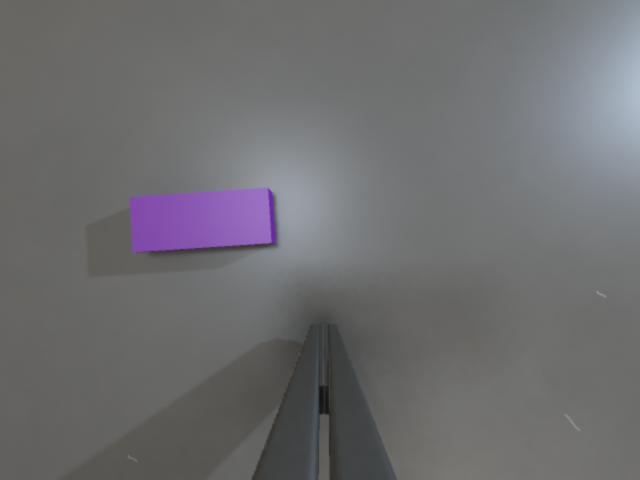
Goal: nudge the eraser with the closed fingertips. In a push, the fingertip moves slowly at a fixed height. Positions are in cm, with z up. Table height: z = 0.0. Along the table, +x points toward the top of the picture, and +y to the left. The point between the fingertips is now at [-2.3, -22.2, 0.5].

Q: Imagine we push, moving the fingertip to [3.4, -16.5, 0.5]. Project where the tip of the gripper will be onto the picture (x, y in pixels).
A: [187, 198]

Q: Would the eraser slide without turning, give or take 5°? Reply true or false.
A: false

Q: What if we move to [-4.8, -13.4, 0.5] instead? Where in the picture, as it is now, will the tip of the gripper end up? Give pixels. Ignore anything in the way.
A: [110, 396]

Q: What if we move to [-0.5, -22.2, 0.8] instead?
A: [324, 292]

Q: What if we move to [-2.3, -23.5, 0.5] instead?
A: [356, 336]

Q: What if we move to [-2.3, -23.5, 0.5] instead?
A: [355, 336]
